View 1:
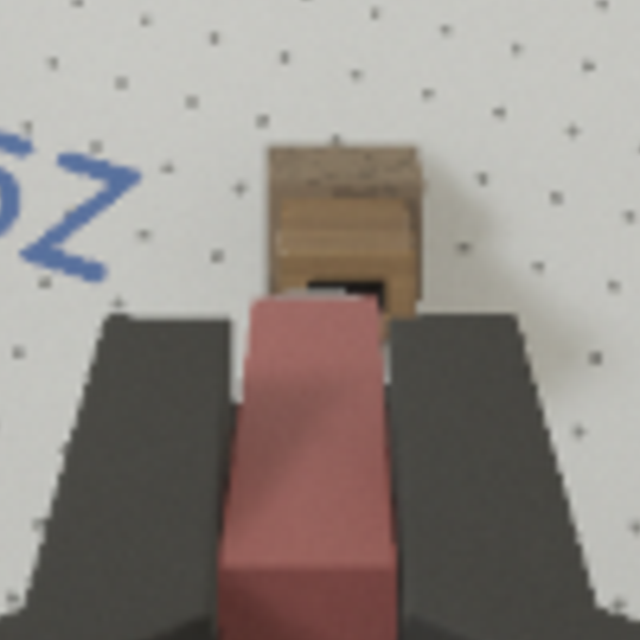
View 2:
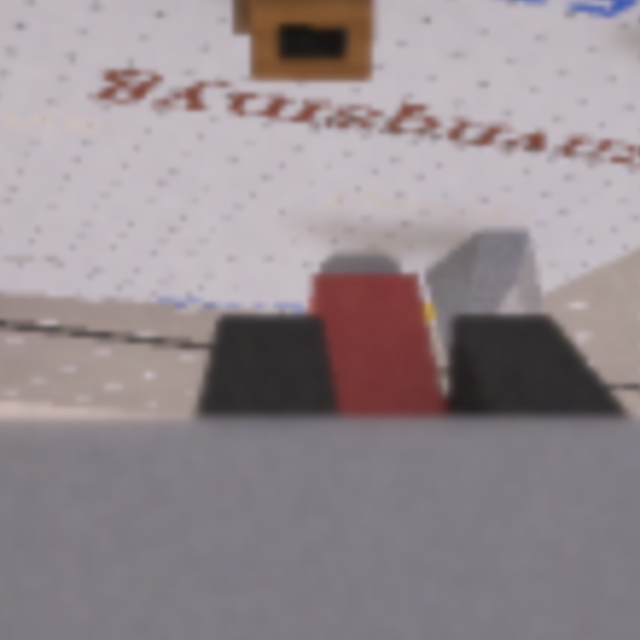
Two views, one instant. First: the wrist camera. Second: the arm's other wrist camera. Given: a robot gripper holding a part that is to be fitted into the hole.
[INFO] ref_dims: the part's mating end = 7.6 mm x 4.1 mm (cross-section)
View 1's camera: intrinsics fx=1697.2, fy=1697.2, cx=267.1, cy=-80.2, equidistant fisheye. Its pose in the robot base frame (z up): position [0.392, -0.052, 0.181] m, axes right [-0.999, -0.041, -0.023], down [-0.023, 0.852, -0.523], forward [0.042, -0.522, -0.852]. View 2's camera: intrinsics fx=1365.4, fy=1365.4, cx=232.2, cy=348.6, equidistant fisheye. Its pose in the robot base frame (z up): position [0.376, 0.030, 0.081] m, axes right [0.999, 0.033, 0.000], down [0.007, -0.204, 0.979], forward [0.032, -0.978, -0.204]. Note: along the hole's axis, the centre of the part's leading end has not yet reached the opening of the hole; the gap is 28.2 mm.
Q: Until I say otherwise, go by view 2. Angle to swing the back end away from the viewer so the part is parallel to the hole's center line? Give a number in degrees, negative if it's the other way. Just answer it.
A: 0
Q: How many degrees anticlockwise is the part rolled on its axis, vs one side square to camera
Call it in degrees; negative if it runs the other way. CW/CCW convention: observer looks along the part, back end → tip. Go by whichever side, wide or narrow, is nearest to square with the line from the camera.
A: -10
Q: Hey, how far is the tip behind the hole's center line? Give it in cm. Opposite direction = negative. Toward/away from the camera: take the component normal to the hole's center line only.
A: 1.07
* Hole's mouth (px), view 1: [347, 298]
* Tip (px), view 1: [315, 306]
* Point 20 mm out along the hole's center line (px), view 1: [352, 378]
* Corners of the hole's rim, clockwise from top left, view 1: [308, 278], [386, 277], [386, 317], [308, 317]
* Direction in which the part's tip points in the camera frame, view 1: [0.04, -0.15, 0.99]
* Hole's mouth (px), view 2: [312, 42]
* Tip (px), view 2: [356, 262]
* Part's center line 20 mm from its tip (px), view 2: [376, 395]
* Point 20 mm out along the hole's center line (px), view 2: [322, 128]
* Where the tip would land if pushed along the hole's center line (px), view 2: [338, 124]
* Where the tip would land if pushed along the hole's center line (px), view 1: [314, 201]
